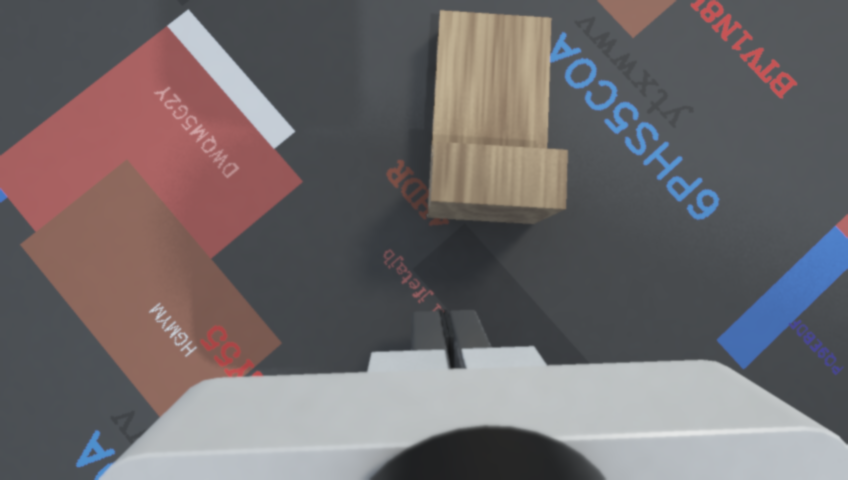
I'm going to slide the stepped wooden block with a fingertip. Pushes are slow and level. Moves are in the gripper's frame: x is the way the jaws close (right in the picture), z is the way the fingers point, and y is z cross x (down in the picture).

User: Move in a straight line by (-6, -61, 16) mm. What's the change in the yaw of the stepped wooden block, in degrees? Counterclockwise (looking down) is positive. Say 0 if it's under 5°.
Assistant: -20
